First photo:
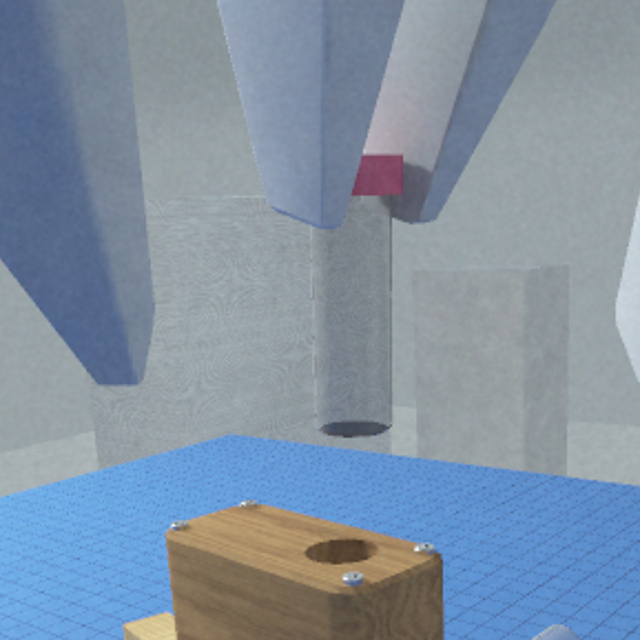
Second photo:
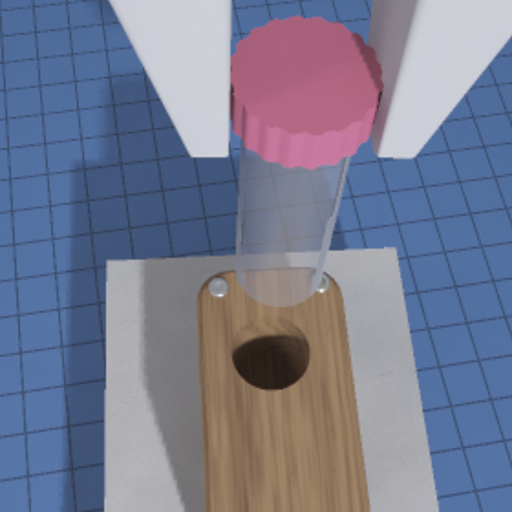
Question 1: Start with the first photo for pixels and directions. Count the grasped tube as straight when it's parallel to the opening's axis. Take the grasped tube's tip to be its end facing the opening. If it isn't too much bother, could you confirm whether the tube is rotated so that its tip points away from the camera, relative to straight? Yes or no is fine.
Yes
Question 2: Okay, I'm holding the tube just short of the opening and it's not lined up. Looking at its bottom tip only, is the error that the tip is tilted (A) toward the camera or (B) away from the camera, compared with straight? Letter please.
B
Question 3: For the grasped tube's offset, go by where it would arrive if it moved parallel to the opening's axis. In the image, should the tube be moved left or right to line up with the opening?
Left
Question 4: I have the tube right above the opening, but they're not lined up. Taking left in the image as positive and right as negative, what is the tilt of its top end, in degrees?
-2°
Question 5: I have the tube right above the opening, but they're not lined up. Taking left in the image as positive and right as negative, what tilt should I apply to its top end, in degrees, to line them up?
2°
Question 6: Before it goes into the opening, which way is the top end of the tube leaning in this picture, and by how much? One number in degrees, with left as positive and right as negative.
-2°
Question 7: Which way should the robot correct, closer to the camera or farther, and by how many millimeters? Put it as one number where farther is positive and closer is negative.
+5 mm
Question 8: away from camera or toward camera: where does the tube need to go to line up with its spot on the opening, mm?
away from camera, 5 mm
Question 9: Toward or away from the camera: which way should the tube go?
Away from the camera
